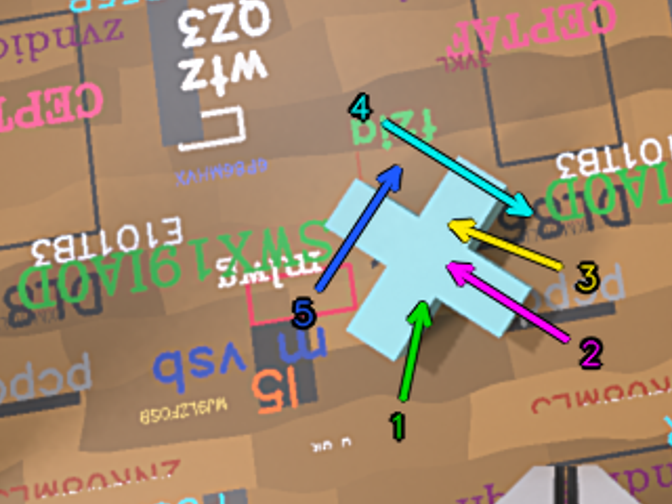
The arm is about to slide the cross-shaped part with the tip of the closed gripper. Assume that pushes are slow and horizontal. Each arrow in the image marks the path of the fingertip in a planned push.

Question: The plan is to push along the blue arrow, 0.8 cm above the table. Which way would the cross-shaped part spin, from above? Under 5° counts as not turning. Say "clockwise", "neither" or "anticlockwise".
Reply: clockwise

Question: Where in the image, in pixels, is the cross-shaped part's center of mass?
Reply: (433, 258)

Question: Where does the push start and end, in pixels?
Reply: From (319, 288) to (396, 169)
